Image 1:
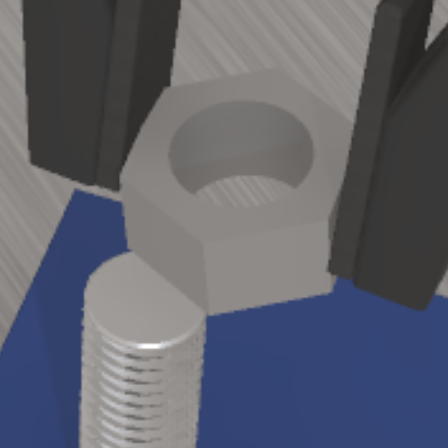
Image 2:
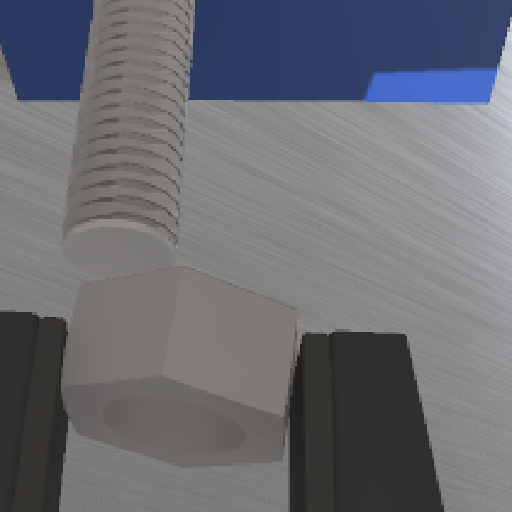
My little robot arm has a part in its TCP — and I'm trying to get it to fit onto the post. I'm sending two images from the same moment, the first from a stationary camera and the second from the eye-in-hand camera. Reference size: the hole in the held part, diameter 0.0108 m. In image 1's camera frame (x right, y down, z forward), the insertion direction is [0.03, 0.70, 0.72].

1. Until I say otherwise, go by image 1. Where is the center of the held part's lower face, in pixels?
[246, 227]

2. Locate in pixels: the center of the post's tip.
[145, 297]

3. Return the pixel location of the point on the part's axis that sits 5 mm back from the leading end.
[243, 184]

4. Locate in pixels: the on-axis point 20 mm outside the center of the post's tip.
[155, 131]

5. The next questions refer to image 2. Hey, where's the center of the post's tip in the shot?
[118, 255]

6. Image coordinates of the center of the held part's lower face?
[192, 323]

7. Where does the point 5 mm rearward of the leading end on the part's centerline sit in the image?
[181, 383]

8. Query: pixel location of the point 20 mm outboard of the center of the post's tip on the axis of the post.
[97, 487]

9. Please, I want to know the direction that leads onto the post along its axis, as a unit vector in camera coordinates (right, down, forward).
[0.04, -0.86, 0.50]

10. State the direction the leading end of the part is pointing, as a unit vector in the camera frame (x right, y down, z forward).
[0.15, -0.85, 0.50]

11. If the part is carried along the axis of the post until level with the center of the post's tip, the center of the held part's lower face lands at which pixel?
[197, 235]

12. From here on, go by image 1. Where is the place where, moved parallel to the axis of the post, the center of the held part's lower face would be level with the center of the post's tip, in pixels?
[240, 289]

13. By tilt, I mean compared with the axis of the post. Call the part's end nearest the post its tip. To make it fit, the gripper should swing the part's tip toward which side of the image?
Left

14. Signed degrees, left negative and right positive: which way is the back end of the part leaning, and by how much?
-6°

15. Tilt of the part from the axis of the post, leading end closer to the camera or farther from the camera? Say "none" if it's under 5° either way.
none

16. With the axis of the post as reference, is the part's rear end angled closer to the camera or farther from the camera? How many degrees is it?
farther, 2°

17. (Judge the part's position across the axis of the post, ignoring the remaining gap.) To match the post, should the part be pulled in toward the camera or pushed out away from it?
Pulled in

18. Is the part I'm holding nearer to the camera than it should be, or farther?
It's farther than it should be.

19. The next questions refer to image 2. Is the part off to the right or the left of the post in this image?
The right

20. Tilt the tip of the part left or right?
Left

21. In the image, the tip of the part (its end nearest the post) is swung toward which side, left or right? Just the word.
right
